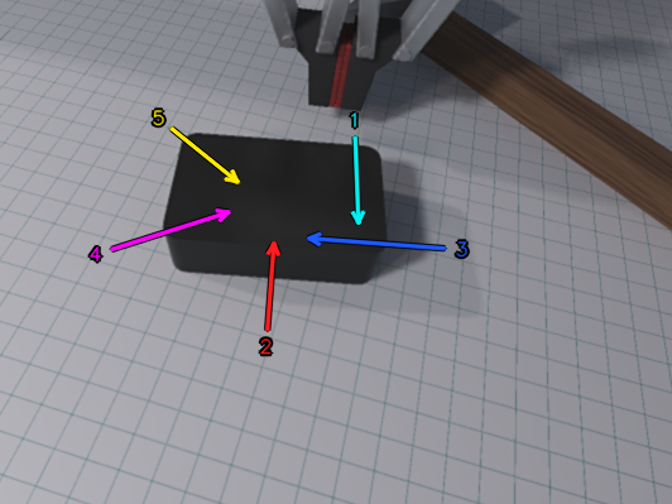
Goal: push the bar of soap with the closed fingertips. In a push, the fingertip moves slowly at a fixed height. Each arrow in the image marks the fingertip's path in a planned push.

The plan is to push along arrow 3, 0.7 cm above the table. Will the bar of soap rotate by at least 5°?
Yes.

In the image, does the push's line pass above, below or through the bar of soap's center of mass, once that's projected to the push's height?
Below it

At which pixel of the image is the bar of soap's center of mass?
[277, 207]

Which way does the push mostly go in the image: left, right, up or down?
left

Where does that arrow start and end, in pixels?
From [444, 248] to [309, 238]
